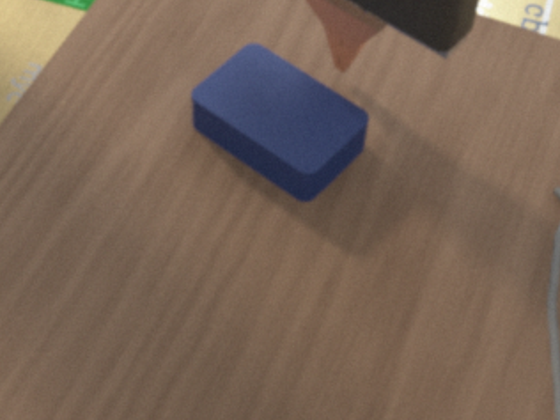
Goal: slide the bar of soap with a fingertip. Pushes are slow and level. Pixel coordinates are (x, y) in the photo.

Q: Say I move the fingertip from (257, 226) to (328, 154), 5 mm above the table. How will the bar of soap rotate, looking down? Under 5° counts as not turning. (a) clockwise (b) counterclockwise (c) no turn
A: b
